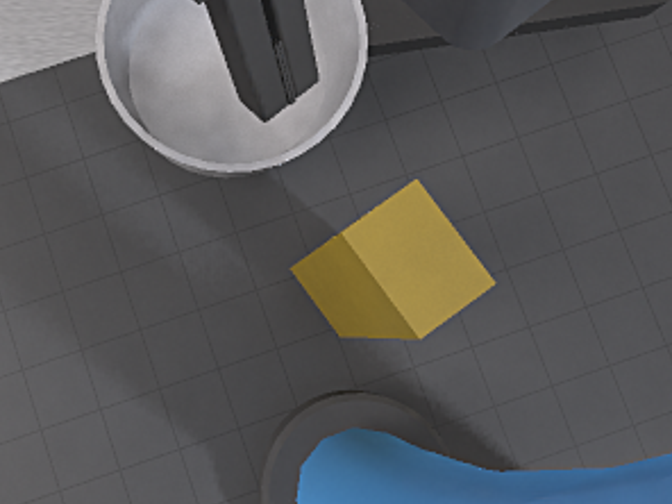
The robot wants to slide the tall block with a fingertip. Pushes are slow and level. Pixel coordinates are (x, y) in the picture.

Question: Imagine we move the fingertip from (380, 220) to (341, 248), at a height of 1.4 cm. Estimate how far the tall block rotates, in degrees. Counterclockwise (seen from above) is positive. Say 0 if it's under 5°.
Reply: 36
